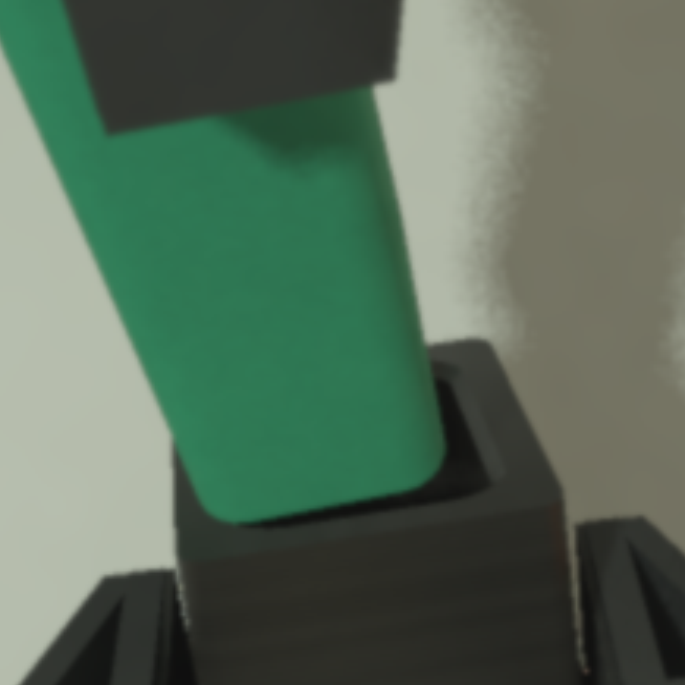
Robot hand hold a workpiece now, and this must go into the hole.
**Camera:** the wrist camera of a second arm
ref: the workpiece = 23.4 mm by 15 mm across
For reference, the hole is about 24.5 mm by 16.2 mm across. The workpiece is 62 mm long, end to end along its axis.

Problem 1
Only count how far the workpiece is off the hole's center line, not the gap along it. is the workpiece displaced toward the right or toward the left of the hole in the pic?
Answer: toward the left
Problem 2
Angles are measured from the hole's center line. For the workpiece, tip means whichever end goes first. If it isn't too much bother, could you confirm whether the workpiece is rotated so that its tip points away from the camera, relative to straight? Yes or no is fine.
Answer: Yes
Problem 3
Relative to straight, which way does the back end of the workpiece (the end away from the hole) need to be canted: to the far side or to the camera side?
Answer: Far side
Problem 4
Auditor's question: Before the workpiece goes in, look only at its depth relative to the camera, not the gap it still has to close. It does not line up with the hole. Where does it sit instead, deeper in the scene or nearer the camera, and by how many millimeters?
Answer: Nearer the camera, 6 mm
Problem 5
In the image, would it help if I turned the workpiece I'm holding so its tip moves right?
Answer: No
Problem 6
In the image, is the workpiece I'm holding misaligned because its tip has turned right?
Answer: Yes
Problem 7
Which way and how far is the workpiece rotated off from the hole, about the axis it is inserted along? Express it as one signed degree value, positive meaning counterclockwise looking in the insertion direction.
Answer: -3°
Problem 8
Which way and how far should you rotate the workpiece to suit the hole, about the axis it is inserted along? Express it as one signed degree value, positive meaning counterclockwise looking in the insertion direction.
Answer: +3°
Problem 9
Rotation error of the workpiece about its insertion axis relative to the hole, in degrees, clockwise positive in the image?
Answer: +3
